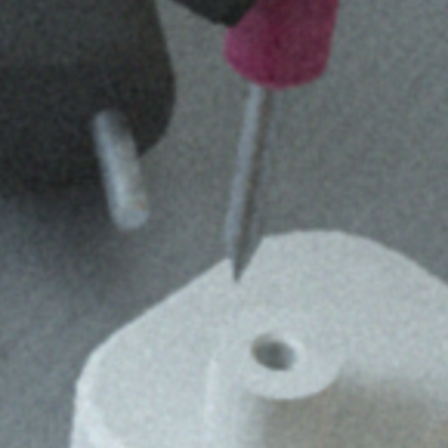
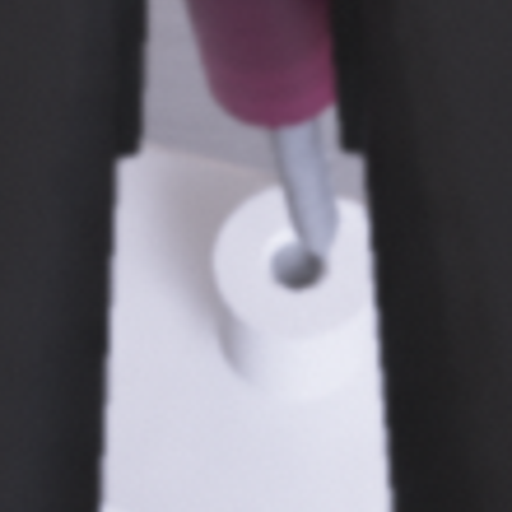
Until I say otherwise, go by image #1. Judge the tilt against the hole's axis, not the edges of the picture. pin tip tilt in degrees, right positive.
-1.8
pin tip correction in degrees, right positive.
1.8
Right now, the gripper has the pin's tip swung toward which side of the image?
Left
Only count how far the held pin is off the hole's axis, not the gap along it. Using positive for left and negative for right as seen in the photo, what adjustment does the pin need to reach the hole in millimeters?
-4.8 mm
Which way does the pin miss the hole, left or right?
left
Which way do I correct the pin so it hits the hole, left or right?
right
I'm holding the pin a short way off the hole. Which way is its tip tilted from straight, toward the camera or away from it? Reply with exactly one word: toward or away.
toward
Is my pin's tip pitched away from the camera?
No.
